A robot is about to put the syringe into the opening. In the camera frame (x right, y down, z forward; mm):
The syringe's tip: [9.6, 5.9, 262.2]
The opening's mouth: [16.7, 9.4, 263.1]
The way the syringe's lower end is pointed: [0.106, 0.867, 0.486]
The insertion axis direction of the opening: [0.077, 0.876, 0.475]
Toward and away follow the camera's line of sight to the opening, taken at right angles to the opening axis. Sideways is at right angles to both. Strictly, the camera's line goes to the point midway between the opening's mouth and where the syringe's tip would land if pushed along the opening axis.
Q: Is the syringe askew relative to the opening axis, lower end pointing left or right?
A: right
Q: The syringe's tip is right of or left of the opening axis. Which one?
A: left
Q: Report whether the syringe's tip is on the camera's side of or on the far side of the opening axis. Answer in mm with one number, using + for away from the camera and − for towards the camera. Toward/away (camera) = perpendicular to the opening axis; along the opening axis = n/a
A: +1
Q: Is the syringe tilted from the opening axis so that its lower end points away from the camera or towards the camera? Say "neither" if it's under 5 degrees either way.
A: neither
